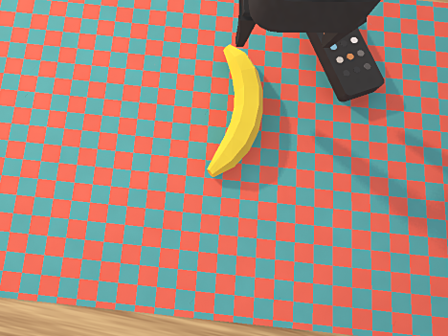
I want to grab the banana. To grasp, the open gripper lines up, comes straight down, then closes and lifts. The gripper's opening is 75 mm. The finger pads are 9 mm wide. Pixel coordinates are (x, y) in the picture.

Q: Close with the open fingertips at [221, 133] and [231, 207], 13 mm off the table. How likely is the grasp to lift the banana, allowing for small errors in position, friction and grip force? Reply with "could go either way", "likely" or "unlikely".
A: unlikely
